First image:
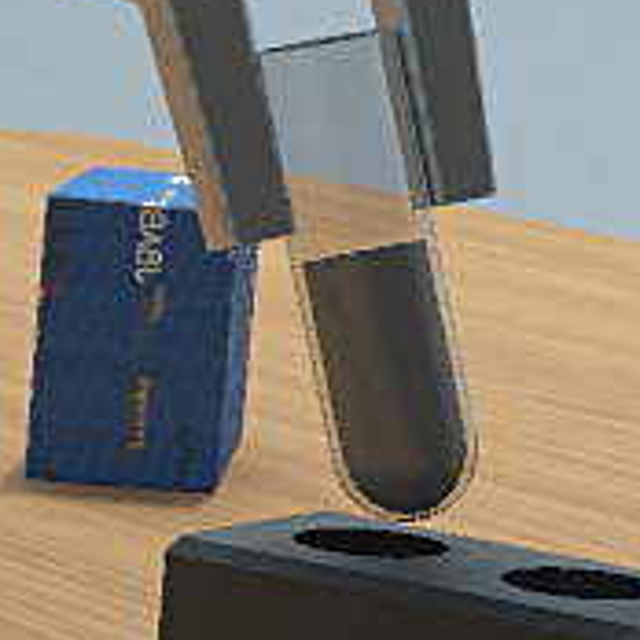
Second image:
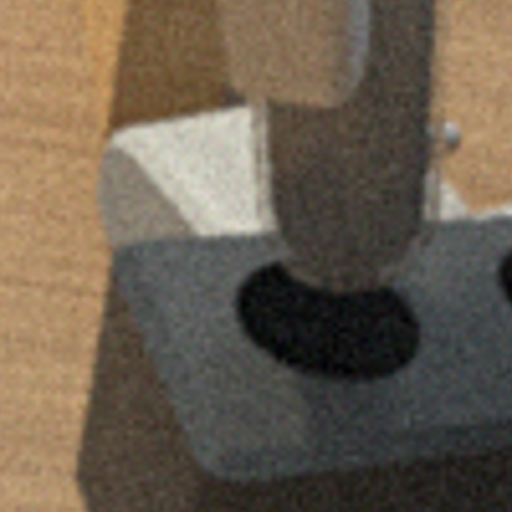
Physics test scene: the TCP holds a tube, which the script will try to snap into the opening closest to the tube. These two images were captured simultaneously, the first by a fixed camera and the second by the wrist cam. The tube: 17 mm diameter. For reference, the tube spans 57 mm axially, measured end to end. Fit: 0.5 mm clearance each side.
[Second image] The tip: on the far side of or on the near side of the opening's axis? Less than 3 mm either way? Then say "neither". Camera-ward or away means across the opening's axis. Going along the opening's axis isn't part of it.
far side

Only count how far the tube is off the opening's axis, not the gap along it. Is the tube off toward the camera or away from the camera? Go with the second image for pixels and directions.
away from the camera

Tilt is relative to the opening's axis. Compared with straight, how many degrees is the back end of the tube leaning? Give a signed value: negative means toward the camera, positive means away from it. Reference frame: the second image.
-13°

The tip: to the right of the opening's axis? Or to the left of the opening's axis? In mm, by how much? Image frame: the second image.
0 mm

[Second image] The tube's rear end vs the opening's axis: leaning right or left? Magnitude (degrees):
left, 11°

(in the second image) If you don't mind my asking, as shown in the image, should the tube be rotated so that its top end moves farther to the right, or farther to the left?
Its top end should move 11° farther to the right.
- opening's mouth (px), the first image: (371, 542)
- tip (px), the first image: (419, 519)
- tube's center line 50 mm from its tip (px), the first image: (332, 98)
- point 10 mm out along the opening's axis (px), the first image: (378, 458)
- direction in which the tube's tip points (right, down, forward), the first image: [0.19, 0.98, 0.09]
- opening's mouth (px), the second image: (328, 317)
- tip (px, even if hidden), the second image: (349, 260)
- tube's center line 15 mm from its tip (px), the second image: (348, 147)
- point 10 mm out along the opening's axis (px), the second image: (351, 232)
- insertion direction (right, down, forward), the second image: [-0.20, 0.78, 0.59]
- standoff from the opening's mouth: 3 mm
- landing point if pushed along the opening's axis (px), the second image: (343, 283)
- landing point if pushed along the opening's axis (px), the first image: (417, 543)
